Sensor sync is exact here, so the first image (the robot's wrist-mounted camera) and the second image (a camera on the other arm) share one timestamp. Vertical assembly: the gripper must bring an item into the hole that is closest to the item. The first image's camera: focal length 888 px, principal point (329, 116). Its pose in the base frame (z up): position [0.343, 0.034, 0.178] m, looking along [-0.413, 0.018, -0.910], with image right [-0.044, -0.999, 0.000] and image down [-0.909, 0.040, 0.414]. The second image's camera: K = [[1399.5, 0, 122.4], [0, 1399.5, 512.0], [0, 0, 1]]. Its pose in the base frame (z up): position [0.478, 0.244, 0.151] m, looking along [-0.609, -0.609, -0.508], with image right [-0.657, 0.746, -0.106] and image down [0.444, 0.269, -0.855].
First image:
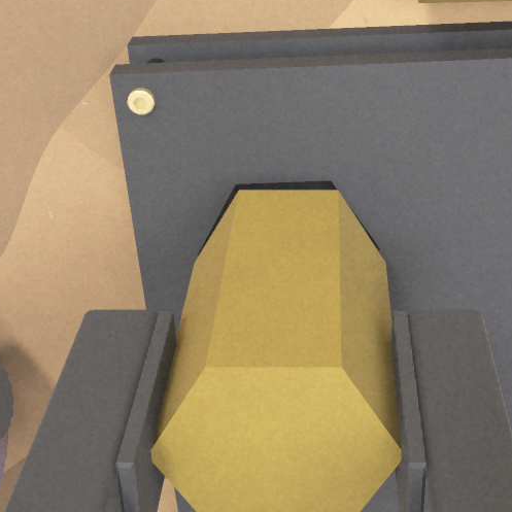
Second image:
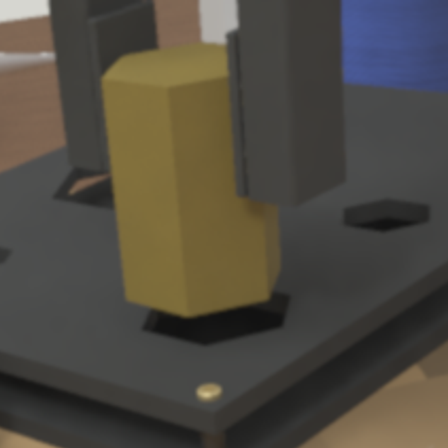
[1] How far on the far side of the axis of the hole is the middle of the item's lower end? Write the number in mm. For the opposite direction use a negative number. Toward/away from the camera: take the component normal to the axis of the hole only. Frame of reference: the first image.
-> -3
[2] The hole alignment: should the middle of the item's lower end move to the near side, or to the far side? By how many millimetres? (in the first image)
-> far side, 3 mm
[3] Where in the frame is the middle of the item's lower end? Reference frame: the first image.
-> (290, 262)
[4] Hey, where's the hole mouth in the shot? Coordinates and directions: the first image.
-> (288, 252)
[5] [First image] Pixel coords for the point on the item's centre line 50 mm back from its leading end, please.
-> (276, 454)
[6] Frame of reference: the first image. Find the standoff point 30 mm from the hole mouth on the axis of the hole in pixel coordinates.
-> (281, 345)
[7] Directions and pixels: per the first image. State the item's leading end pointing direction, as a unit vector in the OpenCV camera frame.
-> [0.00, -0.41, 0.91]
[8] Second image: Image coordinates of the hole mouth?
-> (217, 312)
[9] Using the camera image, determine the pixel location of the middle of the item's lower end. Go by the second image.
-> (204, 283)
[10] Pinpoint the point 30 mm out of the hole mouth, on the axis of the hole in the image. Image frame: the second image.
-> (207, 188)
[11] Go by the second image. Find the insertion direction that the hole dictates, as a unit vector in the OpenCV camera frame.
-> [0.11, 0.85, 0.51]
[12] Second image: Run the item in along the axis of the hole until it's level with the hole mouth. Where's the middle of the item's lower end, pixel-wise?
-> (206, 315)
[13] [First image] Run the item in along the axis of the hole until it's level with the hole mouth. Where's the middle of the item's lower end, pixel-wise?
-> (291, 240)
